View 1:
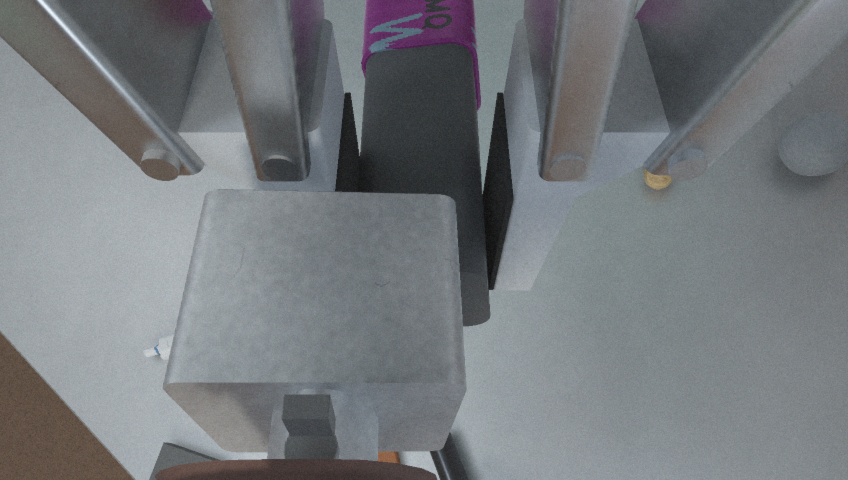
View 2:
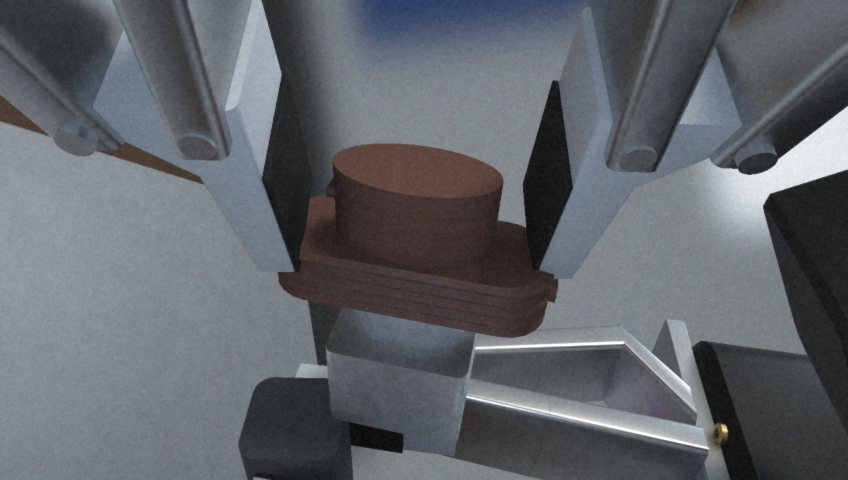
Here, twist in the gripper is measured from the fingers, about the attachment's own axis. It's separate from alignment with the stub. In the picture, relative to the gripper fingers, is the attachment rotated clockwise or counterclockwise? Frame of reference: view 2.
It's rotated clockwise.

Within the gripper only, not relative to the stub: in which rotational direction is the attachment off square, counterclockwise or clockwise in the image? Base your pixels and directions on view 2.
Clockwise

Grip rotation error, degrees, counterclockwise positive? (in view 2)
-12°

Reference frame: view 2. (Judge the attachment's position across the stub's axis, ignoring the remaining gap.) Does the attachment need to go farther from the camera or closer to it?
Closer to the camera, by 3.9 mm.

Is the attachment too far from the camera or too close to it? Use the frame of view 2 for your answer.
Too far from the camera, by 3.9 mm.

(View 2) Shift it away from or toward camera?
Toward

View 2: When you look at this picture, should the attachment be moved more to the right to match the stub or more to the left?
left

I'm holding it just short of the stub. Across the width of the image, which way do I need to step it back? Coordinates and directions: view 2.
To the left.

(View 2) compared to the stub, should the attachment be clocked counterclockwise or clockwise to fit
counterclockwise

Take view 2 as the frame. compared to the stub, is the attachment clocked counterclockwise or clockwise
clockwise
